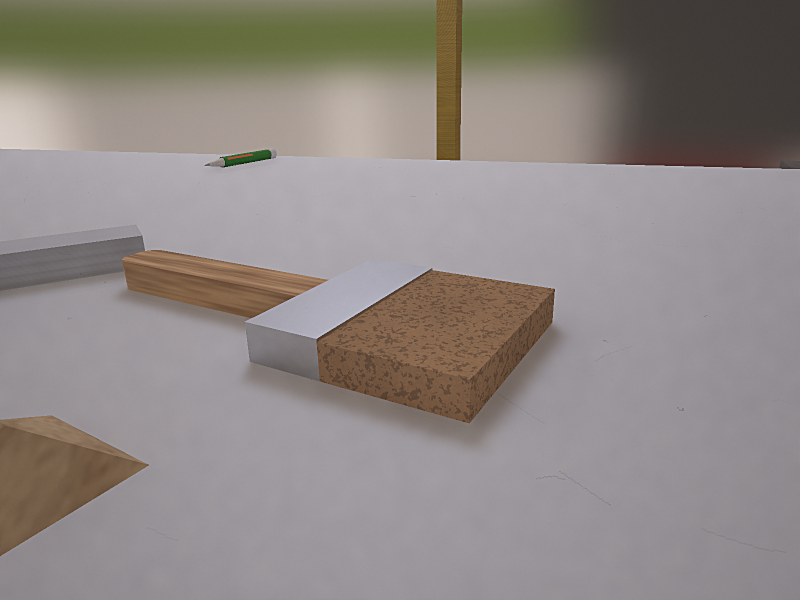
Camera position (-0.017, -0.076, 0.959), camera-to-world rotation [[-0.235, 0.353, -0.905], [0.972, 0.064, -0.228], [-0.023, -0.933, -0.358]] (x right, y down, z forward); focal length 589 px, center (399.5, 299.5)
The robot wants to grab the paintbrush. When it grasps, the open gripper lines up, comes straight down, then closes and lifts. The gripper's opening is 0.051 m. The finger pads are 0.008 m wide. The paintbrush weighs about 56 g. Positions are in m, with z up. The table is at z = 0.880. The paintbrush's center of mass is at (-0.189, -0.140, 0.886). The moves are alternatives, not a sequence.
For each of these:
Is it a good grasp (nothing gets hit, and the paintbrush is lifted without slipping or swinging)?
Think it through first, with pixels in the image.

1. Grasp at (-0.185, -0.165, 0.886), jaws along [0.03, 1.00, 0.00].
Open fingertips: (200, 303) and (338, 314)
Their height above the table: 0.006 m
Way in: a finger hits the paintbrush at (335, 302).
Answer: No

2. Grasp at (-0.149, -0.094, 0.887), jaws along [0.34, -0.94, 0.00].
Open fingertips: (362, 384) and (559, 369)
Their height above the table: 0.007 m
Way in: clear.
The fingers overlap it by 0.005 m from their tips.
They meet a corner or a slope.
That's too steep for friction to hold.
Answer: No

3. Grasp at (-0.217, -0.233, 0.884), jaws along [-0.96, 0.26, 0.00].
Open fingertips: (94, 293) and (197, 257)
Their height above the table: 0.004 m
Way in: clear.
The fingers overlap it by 0.008 m from their tips.
Width at the pads: 0.017 m
Once gripped, the pads press on it head-on.
Weight: about 56 g
Center of mass: (341, 308), 0.097 m horizontally from the middle of where it's gripped
The pads can hold that.
Answer: Yes

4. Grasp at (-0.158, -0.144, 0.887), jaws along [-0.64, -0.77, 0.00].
Open fingertips: (256, 318) and (338, 378)
Their height above the table: 0.007 m
Way in: clear.
The fingers overlap it by 0.006 m from their tips.
They meet a corner or a slope.
That's too steep for friction to hold.
Answer: No

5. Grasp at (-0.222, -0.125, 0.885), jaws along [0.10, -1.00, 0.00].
Open fingertips: (341, 281) and (474, 284)
Their height above the table: 0.005 m
Way in: clear.
The fingers overlap it by 0.008 m from their tips.
They meet a corner or a slope.
That's too steep for friction to hold.
Answer: No

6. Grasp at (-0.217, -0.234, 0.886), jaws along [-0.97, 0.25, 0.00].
Open fingertips: (92, 287) and (193, 252)
Their height above the table: 0.006 m
Way in: clear.
The fingers overlap it by 0.006 m from their tips.
Width at the pads: 0.017 m
Once gripped, the pads press on it head-on.
Weight: about 56 g
Center of mass: (341, 308), 0.098 m horizontally from the middle of where it's gripped
The pads can hold that.
Answer: Yes
